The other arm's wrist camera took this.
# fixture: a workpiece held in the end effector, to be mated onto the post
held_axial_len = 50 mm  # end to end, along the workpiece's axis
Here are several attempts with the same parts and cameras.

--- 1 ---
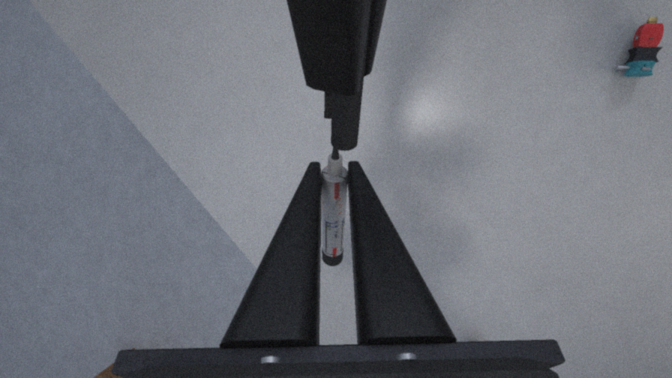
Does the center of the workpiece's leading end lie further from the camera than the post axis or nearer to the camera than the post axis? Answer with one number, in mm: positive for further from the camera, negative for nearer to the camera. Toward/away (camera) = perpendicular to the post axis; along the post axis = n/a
-11

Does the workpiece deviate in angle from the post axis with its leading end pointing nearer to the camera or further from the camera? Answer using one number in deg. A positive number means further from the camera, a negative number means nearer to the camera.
-0.1

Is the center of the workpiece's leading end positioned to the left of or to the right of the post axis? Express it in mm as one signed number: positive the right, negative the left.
3

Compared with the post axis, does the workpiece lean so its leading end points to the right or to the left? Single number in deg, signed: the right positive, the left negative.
-0.4

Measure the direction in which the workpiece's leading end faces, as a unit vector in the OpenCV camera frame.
[-0.03, 0.71, 0.70]

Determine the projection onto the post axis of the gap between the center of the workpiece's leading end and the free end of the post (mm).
10

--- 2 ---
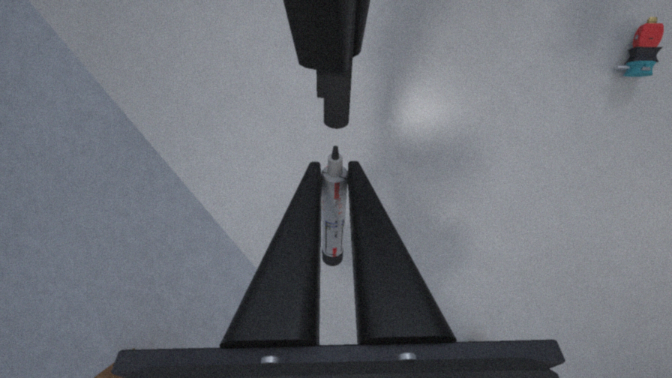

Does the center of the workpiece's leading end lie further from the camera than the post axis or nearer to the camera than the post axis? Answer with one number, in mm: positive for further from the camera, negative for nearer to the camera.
0

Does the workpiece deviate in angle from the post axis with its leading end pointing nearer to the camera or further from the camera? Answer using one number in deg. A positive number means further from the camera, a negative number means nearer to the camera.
0.0

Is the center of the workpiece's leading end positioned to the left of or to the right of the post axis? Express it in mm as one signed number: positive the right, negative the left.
0

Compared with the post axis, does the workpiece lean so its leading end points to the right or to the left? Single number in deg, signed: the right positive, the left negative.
0.0

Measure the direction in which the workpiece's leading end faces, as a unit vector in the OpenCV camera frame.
[-0.02, 0.71, 0.70]

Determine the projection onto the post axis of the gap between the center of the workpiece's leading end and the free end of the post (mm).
12
